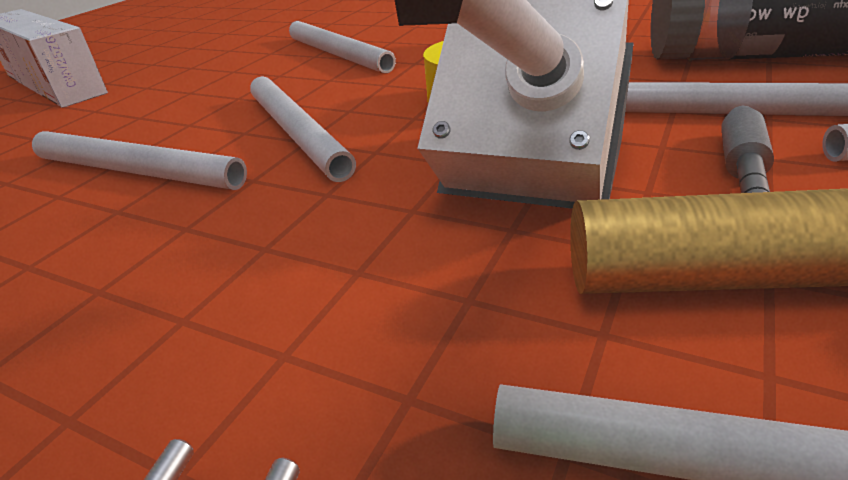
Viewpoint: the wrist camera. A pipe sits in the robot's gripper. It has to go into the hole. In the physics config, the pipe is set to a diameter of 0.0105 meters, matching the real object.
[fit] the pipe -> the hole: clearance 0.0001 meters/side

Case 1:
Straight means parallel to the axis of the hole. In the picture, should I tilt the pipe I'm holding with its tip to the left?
Yes
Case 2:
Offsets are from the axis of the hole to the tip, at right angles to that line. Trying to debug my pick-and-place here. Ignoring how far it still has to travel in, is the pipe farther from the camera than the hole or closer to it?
Closer
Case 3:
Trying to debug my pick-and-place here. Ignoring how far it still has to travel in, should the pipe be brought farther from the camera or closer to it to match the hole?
Farther
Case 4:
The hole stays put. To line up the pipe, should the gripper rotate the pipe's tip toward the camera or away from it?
Rotate the tip 14.1° toward the camera.
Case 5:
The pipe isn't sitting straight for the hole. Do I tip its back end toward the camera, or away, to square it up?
Away
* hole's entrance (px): (543, 65)
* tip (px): (540, 51)
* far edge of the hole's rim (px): (539, 46)
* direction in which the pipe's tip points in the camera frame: [0.51, 0.00, 0.86]
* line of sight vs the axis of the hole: 33.9 degrees
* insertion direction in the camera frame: [0.29, 0.28, 0.91]
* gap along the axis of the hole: 11.2 mm
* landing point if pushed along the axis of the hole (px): (544, 79)
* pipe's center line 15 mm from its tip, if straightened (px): (532, 6)
